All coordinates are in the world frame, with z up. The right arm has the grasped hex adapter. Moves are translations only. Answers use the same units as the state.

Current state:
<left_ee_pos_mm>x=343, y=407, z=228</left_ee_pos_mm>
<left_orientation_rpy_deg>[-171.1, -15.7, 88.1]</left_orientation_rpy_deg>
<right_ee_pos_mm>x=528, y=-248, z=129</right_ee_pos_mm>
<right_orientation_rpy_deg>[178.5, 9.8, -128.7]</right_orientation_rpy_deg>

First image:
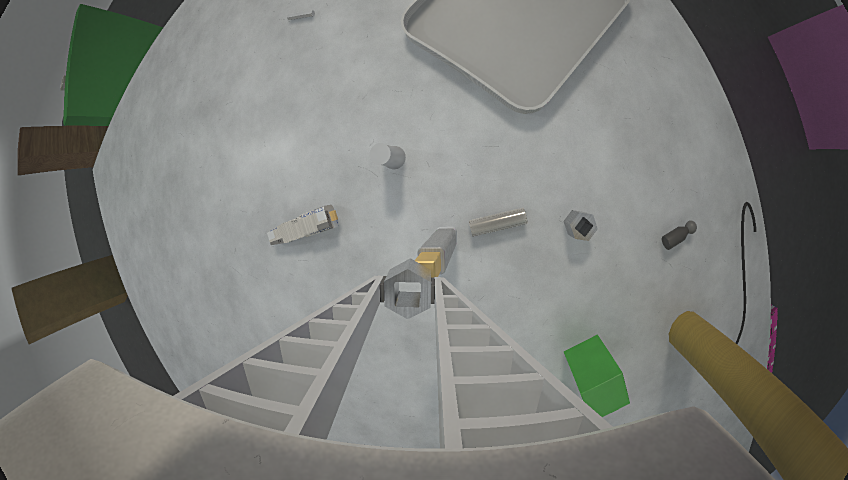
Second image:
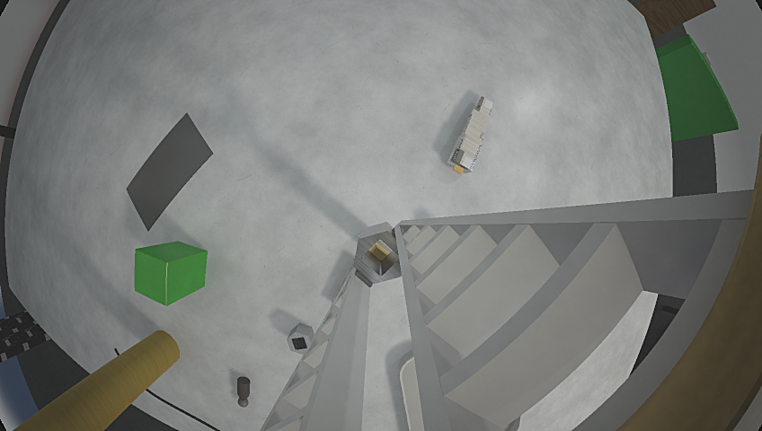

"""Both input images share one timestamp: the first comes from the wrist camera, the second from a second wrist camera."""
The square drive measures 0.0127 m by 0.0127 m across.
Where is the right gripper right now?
x=528, y=-248, z=129

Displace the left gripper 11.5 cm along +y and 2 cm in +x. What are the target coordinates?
x=363, y=522, z=228
